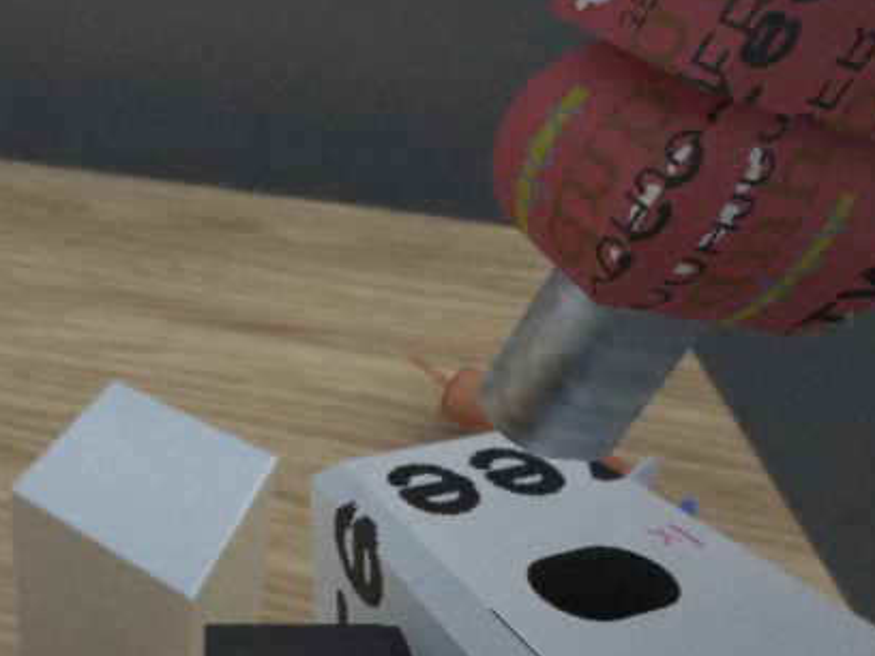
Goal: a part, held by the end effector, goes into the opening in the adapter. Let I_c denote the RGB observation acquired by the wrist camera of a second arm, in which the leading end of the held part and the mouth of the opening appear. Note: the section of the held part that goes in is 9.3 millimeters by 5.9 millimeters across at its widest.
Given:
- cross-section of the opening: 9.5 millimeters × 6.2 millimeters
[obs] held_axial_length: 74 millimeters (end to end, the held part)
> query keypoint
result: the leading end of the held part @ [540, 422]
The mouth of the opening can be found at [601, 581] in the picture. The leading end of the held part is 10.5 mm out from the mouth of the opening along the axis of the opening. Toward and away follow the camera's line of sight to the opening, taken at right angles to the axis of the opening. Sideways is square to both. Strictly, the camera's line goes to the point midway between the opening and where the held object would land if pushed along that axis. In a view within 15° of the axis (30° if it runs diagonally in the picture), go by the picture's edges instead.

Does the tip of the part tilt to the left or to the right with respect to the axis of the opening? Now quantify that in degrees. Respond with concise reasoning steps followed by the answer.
Tip at [540, 422]
20 mm back along its center line: [723, 158]
If it were straight, that would be at [534, 112]
The difference has a component of 185.4 px to the right
At about 19.99 px/mm, that's 185.4 / 19.99 = 9.3 mm
Its back end leans asin(9.3 / 20) = 28° that way, so its tip points to the left
Answer: 28° left

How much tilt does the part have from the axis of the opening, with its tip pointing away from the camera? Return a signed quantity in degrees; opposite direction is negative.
8

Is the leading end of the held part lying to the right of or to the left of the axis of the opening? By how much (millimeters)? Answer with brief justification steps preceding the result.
Tip at [540, 422], opening at [601, 581]
Gap along the axis ≈ 10.5 mm
Pushed straight in, it lands at [543, 580]
Its miss has a component of 60.7 px to the left
Scale that way ≈ 18.16 px/mm
Offset = 60.7 / 18.16 = 3.3 mm
Answer: 3.3 mm left

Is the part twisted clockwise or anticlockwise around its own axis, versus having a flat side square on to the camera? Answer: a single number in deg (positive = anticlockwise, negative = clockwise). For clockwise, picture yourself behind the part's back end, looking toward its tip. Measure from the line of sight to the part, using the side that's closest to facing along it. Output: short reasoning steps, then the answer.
Across its tip, its midline runs from [513, 389] to [569, 459]
Square to the camera, that would run from [499, 392] to [583, 454]
So it's rolled about 35° clockwise
Answer: -35
